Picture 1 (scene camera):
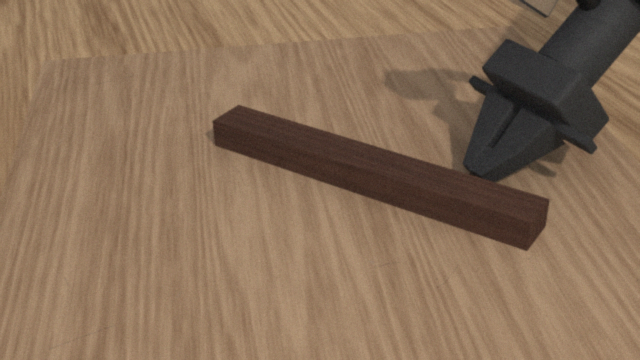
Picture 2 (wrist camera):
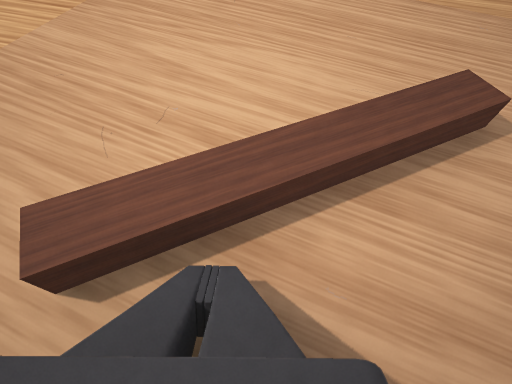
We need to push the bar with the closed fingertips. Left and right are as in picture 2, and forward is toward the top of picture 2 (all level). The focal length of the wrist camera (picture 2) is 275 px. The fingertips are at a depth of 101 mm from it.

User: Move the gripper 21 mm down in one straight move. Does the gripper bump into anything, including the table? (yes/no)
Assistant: yes

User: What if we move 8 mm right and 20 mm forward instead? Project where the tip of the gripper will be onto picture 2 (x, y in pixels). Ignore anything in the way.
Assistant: (237, 231)
